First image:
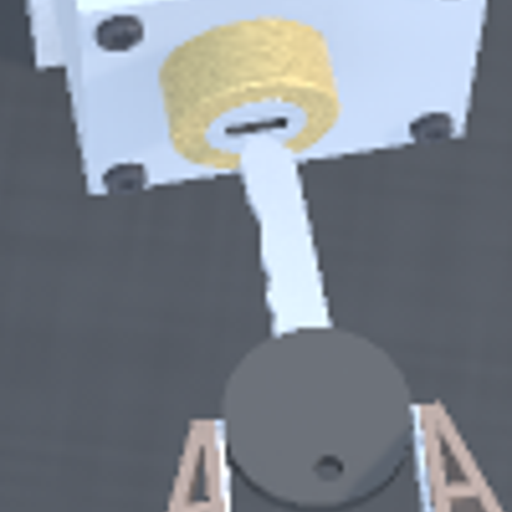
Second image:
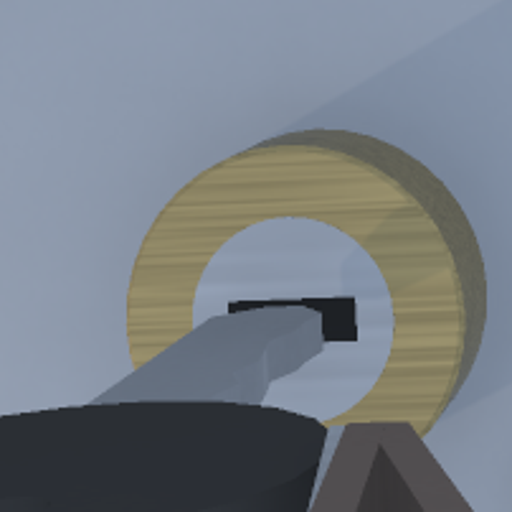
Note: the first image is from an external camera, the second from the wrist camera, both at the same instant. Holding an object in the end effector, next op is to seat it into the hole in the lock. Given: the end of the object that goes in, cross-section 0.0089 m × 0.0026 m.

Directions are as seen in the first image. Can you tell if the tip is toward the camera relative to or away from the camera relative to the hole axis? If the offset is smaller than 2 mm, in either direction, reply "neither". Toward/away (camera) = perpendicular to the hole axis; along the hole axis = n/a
neither

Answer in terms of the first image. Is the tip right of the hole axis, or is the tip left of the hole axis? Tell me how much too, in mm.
0.0 mm

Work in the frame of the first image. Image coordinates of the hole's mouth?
(256, 126)

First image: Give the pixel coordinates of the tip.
(258, 141)

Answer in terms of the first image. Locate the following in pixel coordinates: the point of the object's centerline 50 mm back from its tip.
(324, 457)

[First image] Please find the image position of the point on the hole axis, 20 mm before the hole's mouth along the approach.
(281, 250)

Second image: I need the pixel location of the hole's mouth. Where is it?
(292, 321)

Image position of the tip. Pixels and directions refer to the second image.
(284, 325)

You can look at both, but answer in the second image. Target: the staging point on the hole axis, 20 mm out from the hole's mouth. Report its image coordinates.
(215, 384)

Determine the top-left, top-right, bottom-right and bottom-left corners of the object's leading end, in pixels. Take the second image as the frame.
(265, 307), (302, 305), (304, 342), (267, 344)

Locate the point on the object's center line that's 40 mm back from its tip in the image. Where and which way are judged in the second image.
(96, 476)

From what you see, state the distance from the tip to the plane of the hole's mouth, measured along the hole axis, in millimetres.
2.3 mm

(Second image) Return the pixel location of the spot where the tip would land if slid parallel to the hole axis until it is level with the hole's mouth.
(292, 318)

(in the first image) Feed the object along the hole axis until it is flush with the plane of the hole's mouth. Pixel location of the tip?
(255, 127)

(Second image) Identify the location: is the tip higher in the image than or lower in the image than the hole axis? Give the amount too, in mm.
Higher, 0.2 mm
